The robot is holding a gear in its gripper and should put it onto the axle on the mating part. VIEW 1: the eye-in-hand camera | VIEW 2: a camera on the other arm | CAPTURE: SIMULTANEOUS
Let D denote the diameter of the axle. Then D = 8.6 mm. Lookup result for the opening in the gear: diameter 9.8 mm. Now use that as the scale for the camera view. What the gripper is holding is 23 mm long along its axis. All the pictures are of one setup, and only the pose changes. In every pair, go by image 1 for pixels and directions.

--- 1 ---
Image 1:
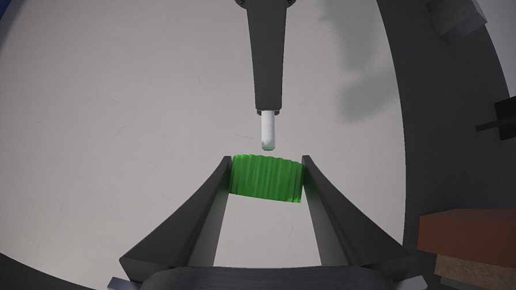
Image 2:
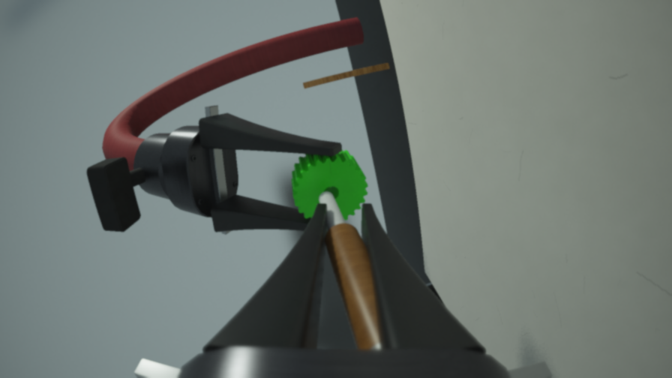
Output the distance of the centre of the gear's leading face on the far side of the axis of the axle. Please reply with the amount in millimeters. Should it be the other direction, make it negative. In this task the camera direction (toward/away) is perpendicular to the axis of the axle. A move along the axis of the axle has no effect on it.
4.4
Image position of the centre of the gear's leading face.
[269, 162]

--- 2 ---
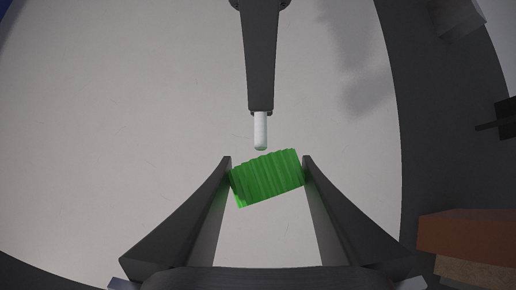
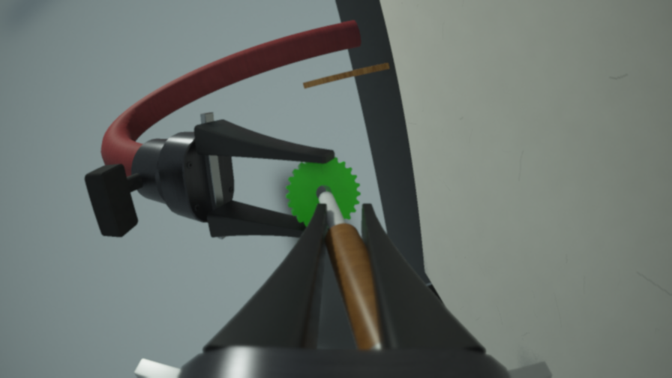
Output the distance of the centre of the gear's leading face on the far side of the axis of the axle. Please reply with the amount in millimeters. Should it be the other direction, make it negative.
0.0
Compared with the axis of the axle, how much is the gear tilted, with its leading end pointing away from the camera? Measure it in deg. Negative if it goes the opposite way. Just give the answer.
1
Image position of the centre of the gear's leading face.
[261, 162]

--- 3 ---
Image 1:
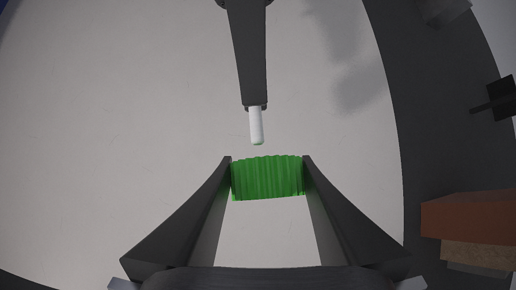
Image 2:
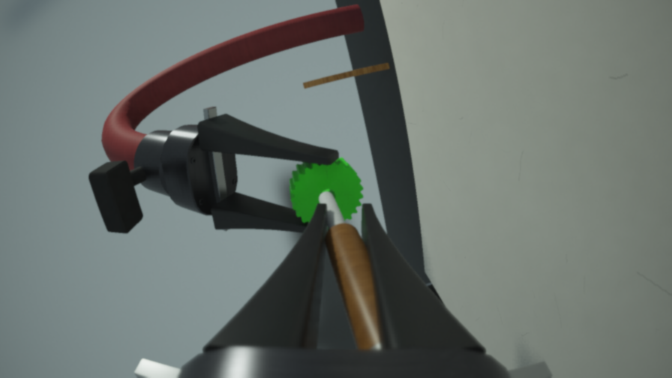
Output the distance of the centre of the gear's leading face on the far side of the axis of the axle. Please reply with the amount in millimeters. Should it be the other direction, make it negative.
2.8
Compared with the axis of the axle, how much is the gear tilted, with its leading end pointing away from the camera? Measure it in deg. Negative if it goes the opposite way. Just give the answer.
1
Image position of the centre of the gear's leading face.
[265, 162]

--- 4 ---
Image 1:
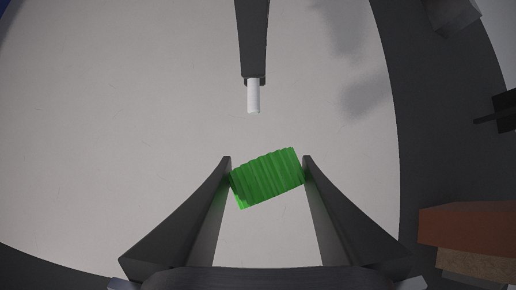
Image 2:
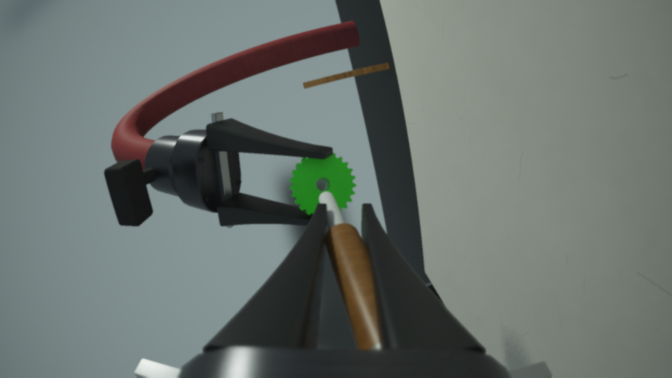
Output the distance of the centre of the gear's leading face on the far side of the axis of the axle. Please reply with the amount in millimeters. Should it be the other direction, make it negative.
2.8
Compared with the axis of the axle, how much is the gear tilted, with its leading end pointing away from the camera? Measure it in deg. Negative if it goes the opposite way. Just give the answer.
1
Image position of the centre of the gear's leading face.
[259, 162]

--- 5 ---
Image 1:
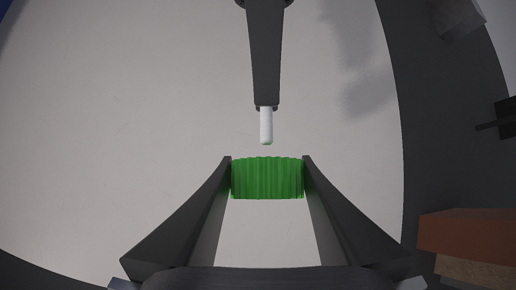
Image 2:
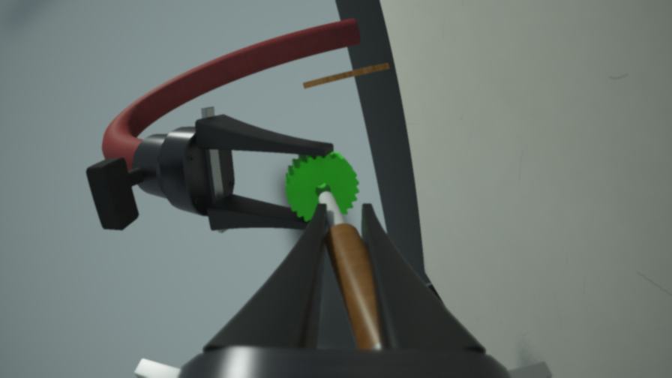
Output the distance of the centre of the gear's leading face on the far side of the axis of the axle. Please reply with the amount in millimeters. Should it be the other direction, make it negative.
0.0
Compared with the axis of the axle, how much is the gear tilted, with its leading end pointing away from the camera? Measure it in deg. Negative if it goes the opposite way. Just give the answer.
0
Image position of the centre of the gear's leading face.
[267, 162]

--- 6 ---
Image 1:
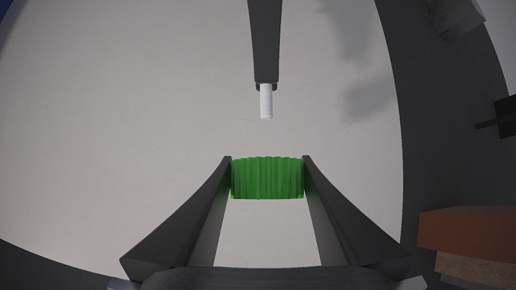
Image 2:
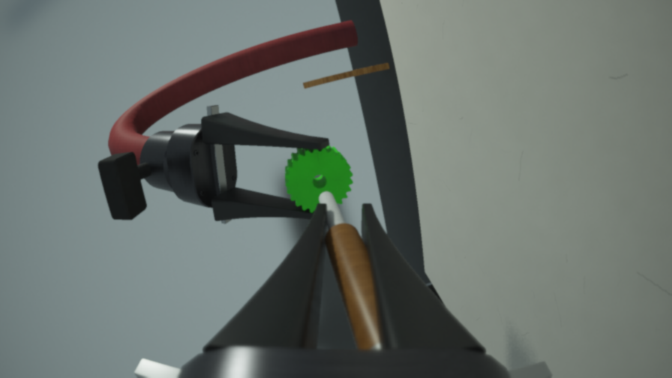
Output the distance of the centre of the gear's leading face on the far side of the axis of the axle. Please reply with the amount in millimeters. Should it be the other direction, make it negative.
0.0
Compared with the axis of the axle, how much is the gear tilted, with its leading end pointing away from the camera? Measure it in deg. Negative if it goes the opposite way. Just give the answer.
0
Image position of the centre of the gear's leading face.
[267, 162]
